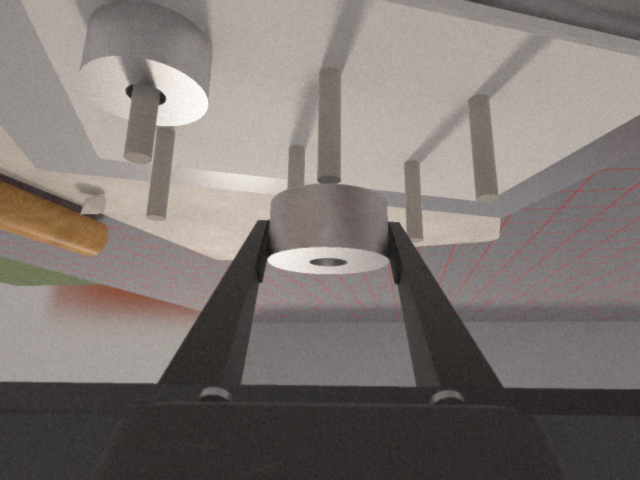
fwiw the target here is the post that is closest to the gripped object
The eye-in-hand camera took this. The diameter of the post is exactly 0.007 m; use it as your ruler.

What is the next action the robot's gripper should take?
It's lined up and straight, so guide it straight on.
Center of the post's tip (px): [329, 180]
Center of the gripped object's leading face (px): [328, 205]
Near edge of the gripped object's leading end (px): [329, 182]
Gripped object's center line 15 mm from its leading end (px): [328, 256]
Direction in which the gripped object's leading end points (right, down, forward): [0.01, -0.96, 0.27]
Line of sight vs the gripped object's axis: 70°
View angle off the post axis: 67°
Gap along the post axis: 8.0 mm
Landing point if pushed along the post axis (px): [329, 179]
